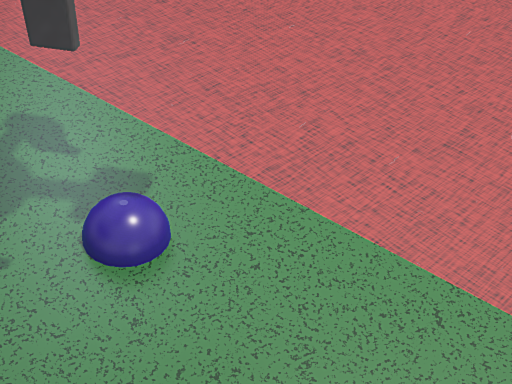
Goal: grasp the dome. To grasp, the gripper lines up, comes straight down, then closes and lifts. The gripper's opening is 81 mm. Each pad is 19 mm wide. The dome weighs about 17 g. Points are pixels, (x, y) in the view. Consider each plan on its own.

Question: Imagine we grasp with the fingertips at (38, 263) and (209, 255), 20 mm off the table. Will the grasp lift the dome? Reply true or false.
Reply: false

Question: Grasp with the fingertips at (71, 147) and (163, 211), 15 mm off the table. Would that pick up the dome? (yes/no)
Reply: no
